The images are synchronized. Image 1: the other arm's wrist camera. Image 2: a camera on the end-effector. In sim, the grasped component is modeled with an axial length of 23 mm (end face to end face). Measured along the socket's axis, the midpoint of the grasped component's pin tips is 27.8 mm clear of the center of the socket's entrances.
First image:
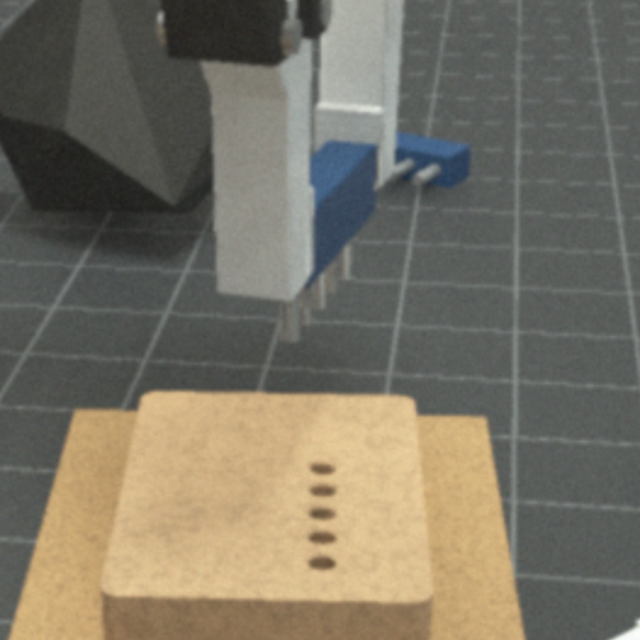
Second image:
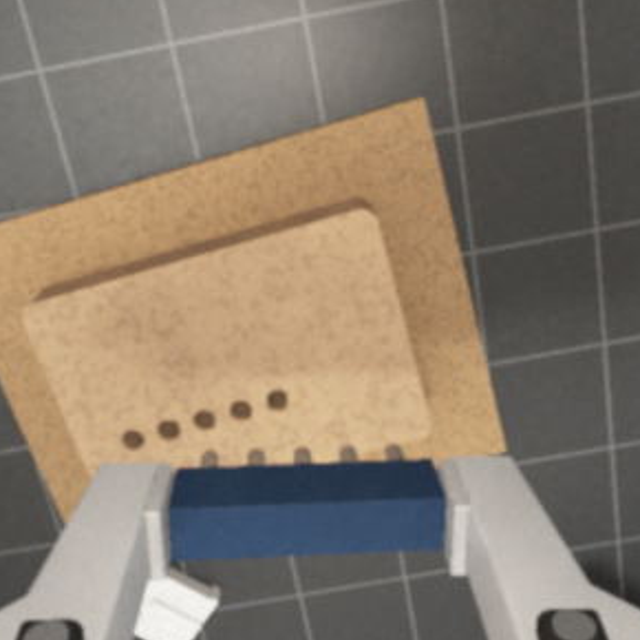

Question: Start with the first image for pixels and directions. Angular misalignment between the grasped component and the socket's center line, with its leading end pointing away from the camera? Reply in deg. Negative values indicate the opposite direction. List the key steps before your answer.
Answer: Leading end at [316, 306]
20 mm back along its center line: [319, 189]
If it were straight, that would be at [319, 191]
The difference has a component of 1.5 px away from the camera
At about 2.01 px/mm, that's 1.5 / 2.01 = 0.7 mm
Its rear end leans asin(0.7 / 20) = 2° that way, so its leading end points towards the camera
Final answer: -2

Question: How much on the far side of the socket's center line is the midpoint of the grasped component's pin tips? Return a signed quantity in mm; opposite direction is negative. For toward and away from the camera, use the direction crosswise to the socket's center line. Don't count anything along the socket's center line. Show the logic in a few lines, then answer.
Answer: The first image: leading end at [316, 306], socket at [322, 512]
The second image: leading end at [302, 454], socket at [204, 421]
Let g be the gap along the axis, d the offset away from the first image's camera, and s the offset to the right in the first image
s ≈ -1.8 mm
In the first image it looks 34.8 mm out along the axis: 0.87 g + 0.49 d = 34.8
In the second image it looks 17.8 mm across the axis (right is positive): 0.87 d + 0.5 s = 17.8
Solving: g = 27.9 mm, d = 21.5 mm
Final answer: 21.5

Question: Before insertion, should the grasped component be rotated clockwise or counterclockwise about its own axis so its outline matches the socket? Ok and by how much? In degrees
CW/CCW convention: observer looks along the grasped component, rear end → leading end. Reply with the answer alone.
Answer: 16° counterclockwise
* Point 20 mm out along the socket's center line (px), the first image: [325, 403]
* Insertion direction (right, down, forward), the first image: [0.00, 0.86, 0.52]
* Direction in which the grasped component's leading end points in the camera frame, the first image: [0.00, 0.88, 0.48]
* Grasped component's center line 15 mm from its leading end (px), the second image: [306, 502]
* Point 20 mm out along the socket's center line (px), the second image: [193, 471]
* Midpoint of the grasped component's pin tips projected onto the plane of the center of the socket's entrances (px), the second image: [301, 387]
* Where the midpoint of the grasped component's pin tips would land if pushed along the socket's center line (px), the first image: [313, 452]

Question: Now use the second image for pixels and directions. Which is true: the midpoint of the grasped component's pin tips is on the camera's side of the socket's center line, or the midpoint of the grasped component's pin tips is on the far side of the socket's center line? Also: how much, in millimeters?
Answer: 10.1 mm to the camera's side
